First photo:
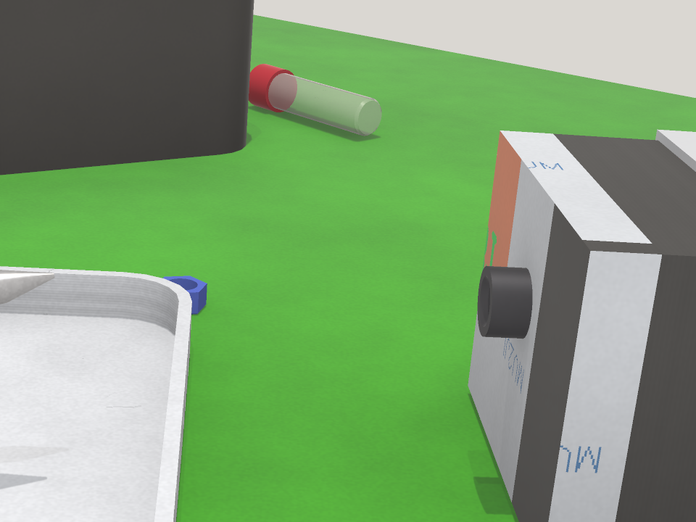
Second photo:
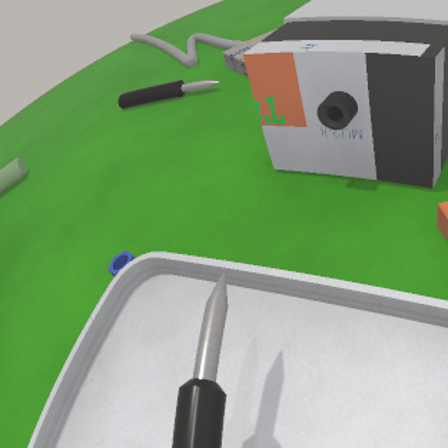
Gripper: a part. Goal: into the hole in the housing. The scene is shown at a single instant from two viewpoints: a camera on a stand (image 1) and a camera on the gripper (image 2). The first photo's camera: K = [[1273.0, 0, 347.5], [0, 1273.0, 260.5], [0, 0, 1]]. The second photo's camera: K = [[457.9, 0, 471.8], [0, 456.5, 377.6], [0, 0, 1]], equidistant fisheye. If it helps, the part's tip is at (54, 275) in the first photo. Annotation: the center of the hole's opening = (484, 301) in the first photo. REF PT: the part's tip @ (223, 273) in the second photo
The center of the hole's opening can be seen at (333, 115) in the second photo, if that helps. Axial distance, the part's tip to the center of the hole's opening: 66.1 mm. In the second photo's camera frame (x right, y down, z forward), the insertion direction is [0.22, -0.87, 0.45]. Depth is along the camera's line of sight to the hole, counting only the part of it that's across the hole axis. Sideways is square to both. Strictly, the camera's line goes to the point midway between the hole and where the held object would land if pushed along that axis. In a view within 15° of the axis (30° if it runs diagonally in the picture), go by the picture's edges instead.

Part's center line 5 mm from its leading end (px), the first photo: (20, 282)
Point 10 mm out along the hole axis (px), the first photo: (421, 298)
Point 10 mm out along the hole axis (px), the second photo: (318, 132)
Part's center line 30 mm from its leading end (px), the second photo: (200, 410)
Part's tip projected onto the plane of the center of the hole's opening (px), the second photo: (340, 111)
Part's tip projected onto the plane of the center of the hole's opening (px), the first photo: (489, 296)
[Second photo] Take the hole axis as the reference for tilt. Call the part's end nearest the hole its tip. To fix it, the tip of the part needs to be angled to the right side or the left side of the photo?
It needs to be angled to the right side.
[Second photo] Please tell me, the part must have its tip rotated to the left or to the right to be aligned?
To the right.
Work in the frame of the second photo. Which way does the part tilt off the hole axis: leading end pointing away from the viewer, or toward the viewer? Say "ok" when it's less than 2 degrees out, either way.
ok
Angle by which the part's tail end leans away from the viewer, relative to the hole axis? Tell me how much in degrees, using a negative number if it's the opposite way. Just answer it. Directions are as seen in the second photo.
0
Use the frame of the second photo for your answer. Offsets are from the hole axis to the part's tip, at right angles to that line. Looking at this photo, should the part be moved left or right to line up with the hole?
It should be moved left.
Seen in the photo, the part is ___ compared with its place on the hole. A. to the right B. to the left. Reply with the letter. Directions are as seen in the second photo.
A
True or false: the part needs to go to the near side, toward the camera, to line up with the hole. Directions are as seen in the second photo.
False
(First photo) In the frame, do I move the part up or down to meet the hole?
down
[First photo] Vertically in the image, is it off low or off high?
High
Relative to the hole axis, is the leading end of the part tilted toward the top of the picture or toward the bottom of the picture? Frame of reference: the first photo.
Up
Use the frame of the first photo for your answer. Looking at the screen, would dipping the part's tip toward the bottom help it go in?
Yes
